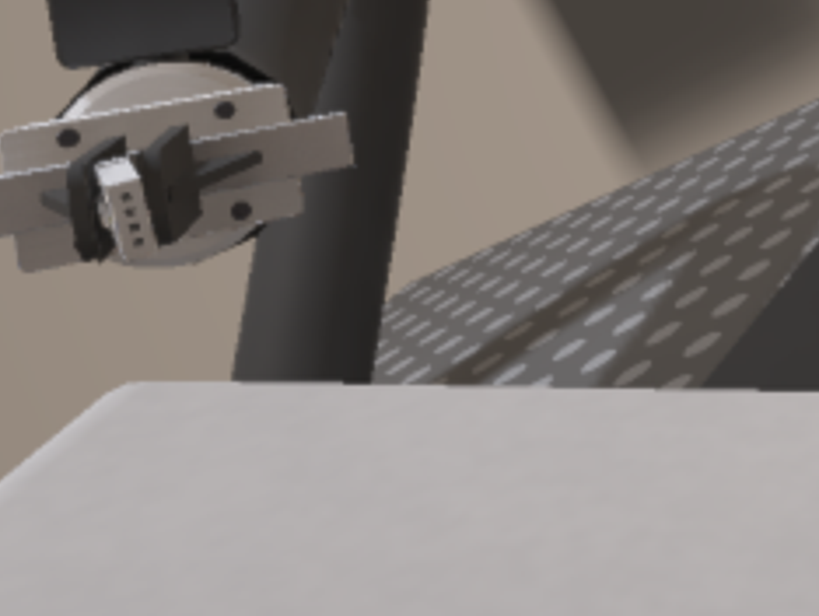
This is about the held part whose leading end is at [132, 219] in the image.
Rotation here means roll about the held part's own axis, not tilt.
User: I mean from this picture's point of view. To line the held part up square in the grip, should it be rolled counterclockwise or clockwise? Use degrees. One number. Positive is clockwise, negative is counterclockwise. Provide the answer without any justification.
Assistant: 4

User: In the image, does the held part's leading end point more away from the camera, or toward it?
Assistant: Toward
